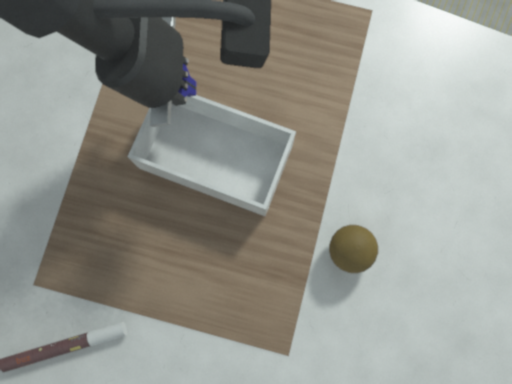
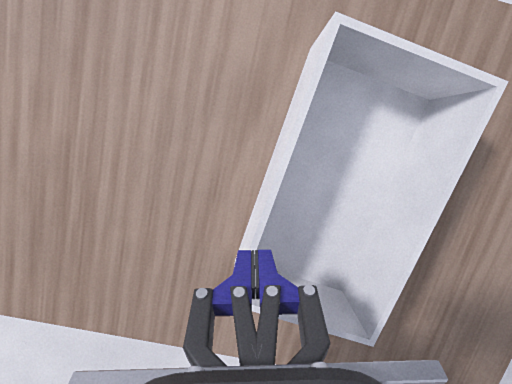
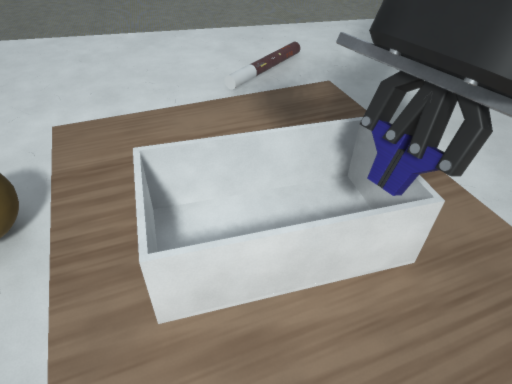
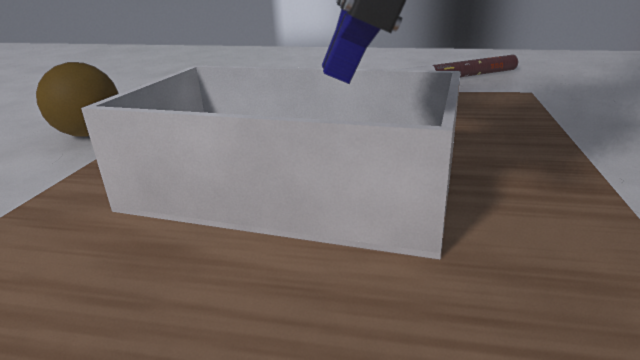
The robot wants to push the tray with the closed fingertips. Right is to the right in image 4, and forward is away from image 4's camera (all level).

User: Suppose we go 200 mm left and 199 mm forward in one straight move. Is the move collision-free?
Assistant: Yes
